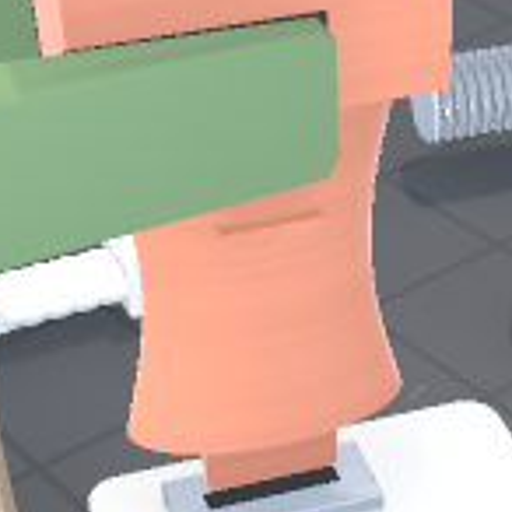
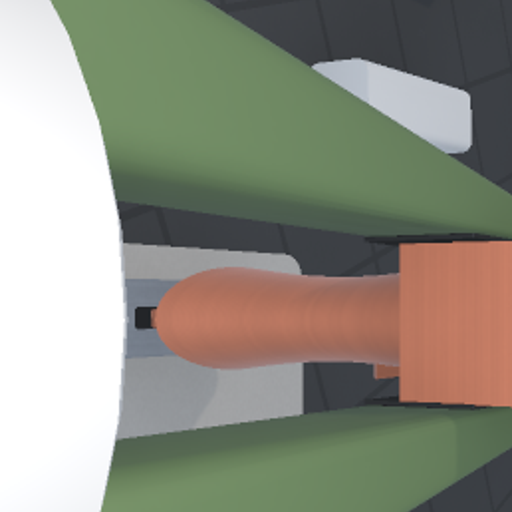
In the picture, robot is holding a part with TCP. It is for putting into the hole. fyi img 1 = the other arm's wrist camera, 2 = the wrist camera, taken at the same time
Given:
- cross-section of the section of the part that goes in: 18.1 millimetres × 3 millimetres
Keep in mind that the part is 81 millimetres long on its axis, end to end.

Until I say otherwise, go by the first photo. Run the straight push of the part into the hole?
Yes. It's lined up and straight, so push it straight in.

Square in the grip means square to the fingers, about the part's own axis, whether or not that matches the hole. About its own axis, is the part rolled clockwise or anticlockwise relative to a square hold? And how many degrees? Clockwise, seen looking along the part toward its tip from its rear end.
1.0° anticlockwise

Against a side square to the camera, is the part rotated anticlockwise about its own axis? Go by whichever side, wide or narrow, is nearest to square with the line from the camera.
yes
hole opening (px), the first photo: (271, 487)
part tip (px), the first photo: (271, 471)
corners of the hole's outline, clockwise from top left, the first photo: (202, 493), (332, 464), (341, 480), (209, 510)
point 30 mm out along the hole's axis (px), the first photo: (258, 298)
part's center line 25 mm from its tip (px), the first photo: (260, 314)
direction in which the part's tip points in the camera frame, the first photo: [0.02, 0.69, 0.72]
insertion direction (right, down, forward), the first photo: [0.02, 0.69, 0.72]
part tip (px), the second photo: (190, 317)
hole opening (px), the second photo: (178, 317)
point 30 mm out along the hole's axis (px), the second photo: (319, 318)
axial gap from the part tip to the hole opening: 2.7 mm
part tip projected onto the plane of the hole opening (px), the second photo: (178, 317)
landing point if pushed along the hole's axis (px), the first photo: (272, 487)
